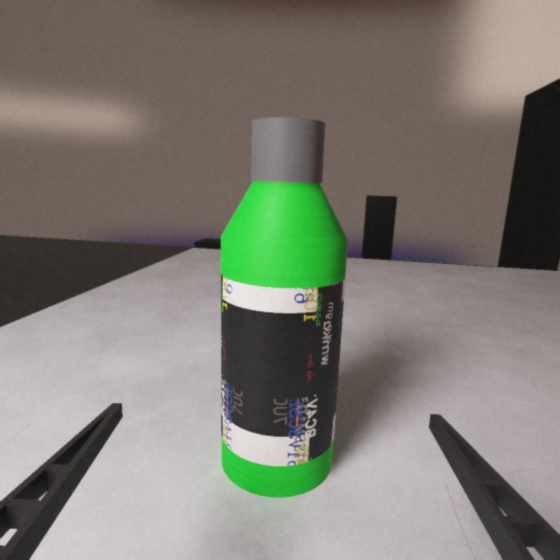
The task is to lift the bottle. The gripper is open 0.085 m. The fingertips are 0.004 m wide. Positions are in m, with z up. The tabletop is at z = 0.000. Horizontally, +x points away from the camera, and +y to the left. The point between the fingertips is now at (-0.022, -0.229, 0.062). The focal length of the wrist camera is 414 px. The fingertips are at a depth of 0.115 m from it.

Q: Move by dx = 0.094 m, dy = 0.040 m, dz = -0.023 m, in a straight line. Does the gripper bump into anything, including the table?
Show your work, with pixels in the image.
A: Path of the gripper's tip: (275, 415) to (198, 350)
Height above the table: 0.062 m to 0.040 m
After 0.057 m, a finger hits the bottle at (329, 370).
Answer: Yes.

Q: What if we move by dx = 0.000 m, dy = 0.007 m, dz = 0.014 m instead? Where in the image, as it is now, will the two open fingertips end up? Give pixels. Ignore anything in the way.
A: (93, 361) and (409, 372)

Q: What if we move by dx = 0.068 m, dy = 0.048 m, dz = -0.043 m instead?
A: (77, 411) and (262, 417)
